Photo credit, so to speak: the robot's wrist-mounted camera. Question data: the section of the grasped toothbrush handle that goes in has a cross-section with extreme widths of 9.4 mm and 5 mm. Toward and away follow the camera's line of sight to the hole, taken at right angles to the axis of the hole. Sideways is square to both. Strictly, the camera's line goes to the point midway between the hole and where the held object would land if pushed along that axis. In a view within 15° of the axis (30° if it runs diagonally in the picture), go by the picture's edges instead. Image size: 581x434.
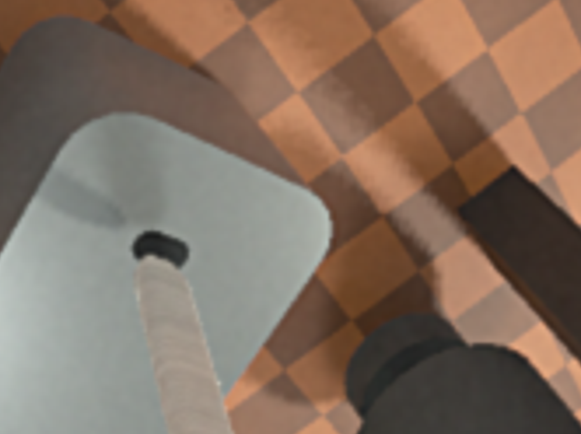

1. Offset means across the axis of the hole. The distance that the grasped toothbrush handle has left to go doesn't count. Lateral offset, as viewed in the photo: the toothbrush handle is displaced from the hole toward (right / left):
Left
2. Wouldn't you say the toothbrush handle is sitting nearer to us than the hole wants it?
Yes
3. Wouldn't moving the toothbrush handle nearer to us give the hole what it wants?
No
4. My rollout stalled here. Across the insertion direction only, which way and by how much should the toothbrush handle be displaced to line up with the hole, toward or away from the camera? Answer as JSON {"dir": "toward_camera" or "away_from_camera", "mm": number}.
{"dir": "away_from_camera", "mm": 2.6}
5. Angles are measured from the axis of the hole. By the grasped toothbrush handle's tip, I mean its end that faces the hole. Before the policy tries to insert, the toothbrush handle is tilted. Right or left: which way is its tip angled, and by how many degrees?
Right, 7 degrees
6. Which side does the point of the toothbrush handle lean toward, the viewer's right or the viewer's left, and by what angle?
The viewer's right, 7°
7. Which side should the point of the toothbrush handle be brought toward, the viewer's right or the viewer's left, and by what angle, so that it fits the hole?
The viewer's left, 7°
